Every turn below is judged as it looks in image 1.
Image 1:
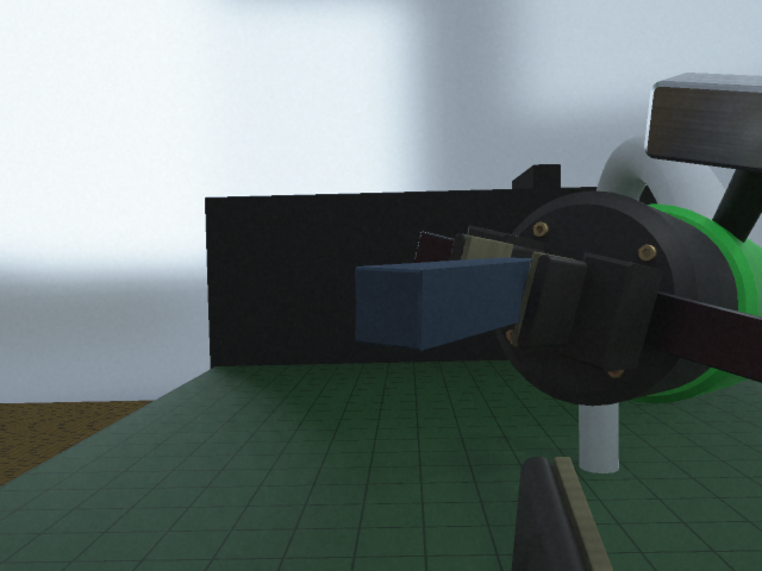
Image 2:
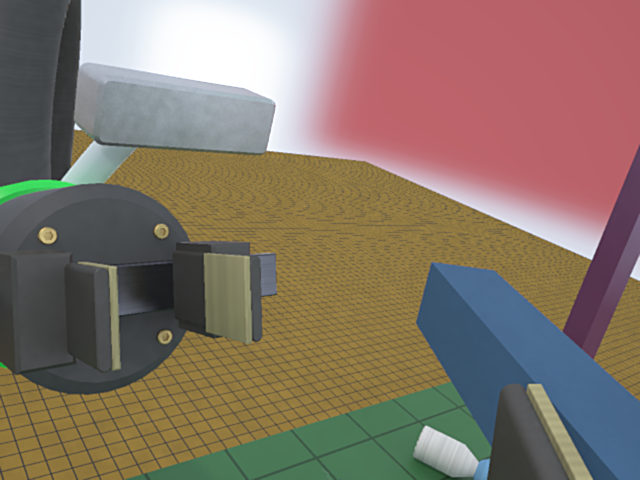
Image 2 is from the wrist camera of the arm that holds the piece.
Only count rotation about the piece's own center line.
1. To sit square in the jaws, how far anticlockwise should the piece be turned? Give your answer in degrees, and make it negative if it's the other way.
-11
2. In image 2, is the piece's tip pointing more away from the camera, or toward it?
Away
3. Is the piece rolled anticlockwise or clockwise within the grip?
Anticlockwise
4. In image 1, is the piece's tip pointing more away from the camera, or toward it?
Toward
